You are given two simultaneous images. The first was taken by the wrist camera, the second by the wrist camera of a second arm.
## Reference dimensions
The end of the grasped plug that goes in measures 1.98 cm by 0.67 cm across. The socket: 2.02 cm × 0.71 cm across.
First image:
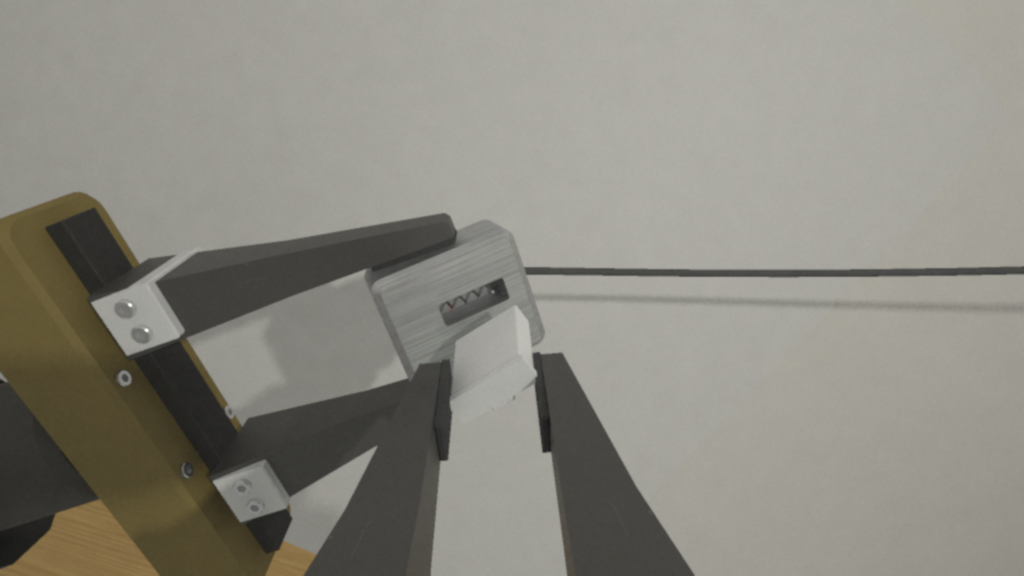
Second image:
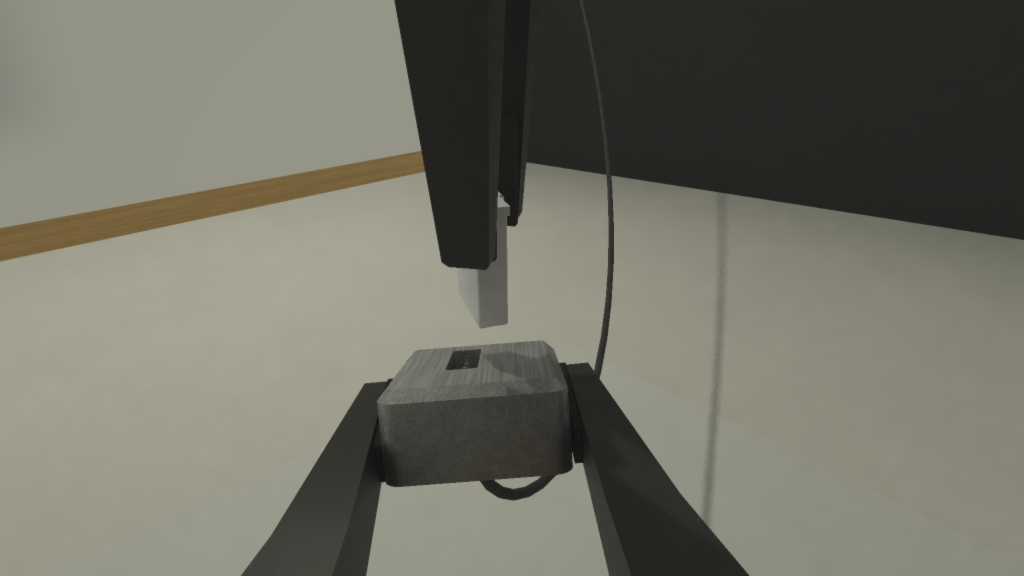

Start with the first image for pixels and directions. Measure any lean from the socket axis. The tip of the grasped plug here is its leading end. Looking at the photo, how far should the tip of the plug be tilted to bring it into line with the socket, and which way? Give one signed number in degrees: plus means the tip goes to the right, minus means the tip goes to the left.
-17°
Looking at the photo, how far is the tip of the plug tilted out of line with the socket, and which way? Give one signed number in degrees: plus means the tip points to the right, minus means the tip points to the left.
17°
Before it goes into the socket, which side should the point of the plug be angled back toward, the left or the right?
It should be angled back toward the left.
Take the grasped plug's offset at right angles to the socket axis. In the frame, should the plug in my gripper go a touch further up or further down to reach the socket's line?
up
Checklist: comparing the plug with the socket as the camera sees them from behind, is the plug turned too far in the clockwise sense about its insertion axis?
No
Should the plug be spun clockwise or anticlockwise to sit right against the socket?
clockwise
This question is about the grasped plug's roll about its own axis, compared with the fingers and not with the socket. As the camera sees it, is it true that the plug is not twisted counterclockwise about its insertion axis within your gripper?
No
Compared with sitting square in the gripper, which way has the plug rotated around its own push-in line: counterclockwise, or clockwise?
It has rotated counterclockwise, by 30 degrees.
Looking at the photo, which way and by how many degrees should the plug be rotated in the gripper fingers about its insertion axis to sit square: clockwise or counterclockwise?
clockwise, 30°
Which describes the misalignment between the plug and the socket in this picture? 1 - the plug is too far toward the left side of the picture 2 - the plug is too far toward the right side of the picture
2
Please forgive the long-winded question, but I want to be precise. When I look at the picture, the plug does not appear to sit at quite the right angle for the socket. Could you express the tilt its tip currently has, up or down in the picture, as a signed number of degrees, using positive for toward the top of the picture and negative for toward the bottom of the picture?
+10°
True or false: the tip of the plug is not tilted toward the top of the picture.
False
